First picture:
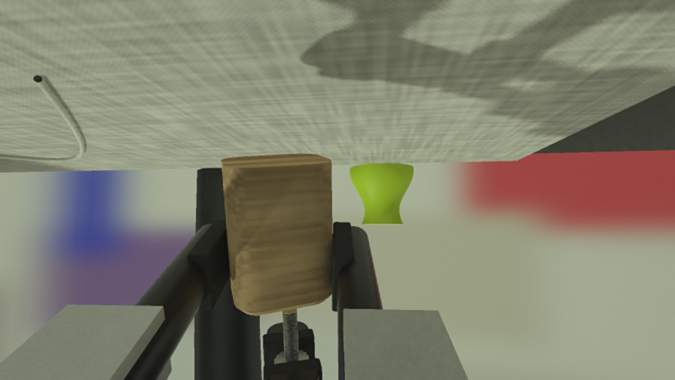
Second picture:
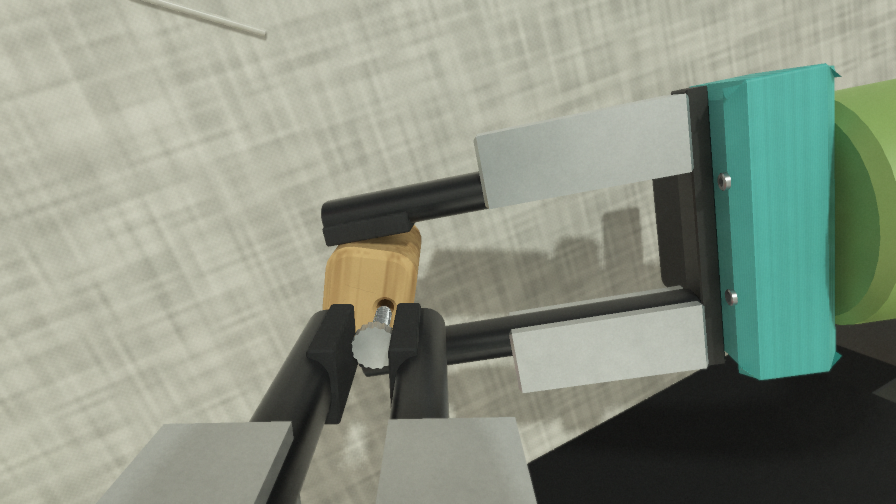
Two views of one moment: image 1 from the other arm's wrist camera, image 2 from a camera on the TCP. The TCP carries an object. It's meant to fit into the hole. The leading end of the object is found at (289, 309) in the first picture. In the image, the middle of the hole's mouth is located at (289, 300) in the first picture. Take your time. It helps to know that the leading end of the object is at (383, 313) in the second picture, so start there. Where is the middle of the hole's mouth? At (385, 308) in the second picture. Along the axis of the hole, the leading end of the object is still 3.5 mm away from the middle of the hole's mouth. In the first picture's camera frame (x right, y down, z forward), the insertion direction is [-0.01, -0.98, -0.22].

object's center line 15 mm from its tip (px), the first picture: (291, 348)
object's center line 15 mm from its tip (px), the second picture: (378, 335)
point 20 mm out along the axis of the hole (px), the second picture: (377, 337)
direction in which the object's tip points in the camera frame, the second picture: [-0.01, -0.28, 0.96]
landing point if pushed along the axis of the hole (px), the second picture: (385, 308)
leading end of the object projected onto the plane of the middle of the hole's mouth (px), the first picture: (289, 300)
